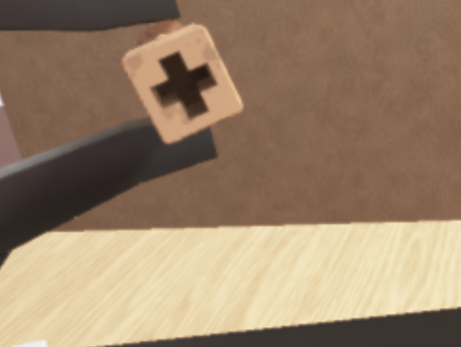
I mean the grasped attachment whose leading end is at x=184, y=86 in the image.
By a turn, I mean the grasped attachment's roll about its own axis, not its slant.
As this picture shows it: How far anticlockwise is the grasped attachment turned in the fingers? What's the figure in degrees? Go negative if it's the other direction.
+13
